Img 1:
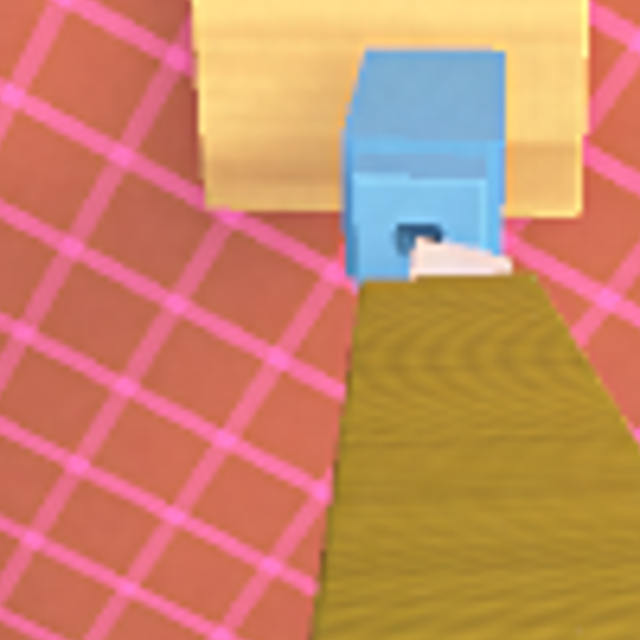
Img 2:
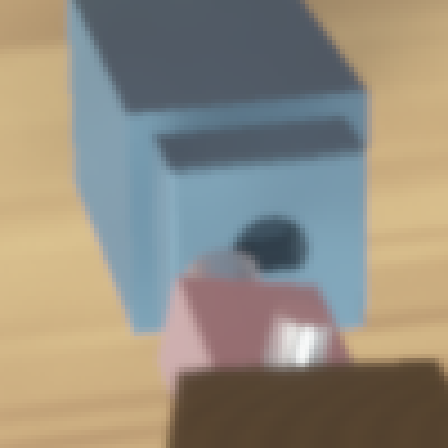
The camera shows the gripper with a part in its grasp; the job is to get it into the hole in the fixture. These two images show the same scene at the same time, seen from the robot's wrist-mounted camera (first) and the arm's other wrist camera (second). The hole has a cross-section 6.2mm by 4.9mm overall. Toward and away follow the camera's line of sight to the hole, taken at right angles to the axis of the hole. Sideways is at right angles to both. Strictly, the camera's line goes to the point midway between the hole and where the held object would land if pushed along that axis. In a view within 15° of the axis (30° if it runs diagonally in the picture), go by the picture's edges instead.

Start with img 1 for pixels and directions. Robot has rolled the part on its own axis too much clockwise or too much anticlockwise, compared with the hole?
clockwise
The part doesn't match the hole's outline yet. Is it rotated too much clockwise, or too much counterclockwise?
It's rotated too much clockwise.
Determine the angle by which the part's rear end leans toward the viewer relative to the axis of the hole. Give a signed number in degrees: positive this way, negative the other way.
5
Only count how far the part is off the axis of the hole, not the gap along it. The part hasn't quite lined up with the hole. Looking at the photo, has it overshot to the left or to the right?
It has overshot to the right.
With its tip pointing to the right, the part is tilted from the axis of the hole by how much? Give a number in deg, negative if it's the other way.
1
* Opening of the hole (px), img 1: [418, 238]
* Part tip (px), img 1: [459, 256]
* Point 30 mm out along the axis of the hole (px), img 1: [400, 375]
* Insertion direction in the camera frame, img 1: [0.11, -0.42, 0.90]
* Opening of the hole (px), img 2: [270, 251]
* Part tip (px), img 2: [219, 280]
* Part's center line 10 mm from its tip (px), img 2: [249, 351]
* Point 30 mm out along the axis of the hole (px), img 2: [375, 445]
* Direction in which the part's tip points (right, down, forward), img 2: [-0.19, -0.48, 0.85]
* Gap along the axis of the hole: 4.0 mm
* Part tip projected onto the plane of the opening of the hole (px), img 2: [208, 257]
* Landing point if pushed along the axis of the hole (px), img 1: [460, 240]
